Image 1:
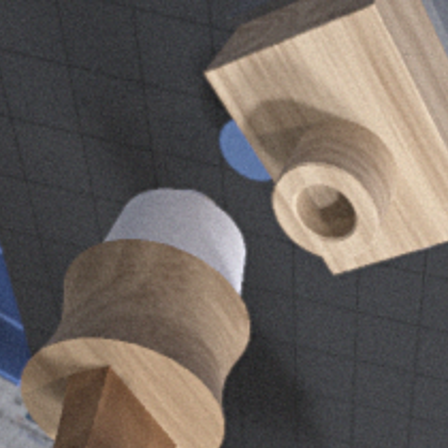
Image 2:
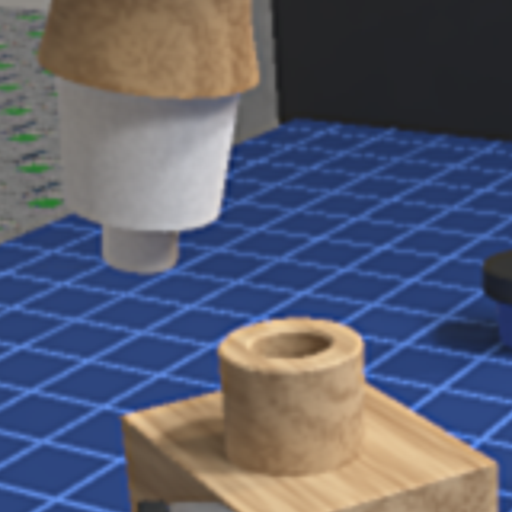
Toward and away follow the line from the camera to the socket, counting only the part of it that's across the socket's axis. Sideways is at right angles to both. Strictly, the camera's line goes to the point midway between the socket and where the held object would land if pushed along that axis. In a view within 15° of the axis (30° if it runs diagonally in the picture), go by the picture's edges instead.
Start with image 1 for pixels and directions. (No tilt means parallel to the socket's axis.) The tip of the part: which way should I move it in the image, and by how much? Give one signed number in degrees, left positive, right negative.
-9°

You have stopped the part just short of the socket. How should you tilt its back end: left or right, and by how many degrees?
Left, 9°

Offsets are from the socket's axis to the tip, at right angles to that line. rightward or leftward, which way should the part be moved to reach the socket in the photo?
rightward

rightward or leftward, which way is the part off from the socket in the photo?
leftward
